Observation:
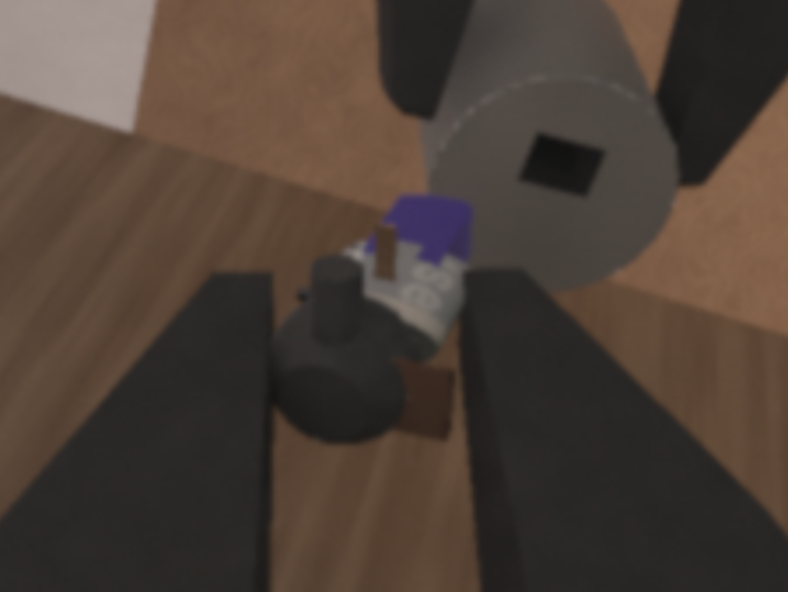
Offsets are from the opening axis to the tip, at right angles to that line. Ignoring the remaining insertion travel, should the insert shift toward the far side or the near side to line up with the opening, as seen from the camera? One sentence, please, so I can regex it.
It should shift toward the far side.
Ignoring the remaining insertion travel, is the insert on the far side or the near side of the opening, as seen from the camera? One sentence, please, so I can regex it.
It is on the near side.
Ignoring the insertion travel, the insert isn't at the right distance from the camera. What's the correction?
Move it farther from the camera.
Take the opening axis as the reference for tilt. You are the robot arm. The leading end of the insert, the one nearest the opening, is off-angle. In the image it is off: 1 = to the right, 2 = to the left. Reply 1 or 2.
1
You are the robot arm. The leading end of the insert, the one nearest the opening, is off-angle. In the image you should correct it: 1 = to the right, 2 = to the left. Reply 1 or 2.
2
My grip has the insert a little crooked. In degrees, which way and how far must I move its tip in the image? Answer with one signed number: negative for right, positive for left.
19°
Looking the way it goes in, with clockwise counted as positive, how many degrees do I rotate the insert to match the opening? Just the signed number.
+17
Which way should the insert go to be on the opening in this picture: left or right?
right
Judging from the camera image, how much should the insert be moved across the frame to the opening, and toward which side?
15.1 mm toward the right
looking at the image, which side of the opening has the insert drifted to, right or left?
left
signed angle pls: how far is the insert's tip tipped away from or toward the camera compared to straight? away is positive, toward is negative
+10°
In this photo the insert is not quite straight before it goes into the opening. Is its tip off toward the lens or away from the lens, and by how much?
Away from the lens, 10°
